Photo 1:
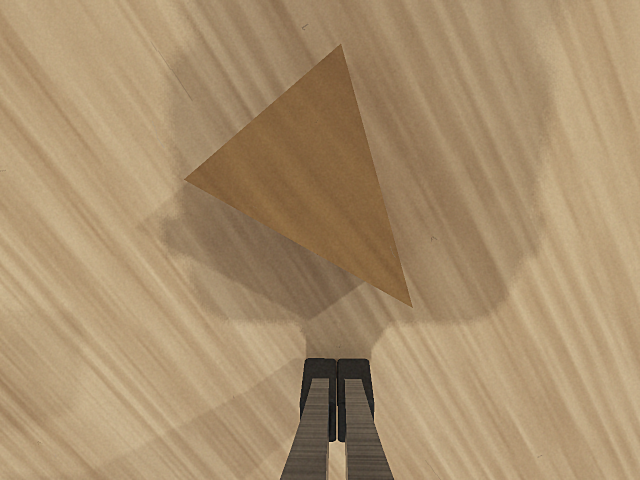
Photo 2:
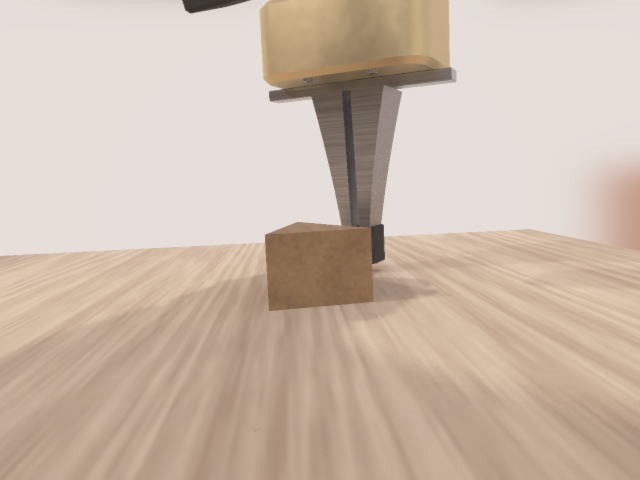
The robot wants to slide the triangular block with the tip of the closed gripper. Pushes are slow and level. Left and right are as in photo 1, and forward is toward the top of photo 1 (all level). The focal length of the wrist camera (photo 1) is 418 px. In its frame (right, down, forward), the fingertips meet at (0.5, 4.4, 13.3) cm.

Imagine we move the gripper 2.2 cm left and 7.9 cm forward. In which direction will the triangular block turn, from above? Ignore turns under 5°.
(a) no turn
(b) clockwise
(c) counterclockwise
b
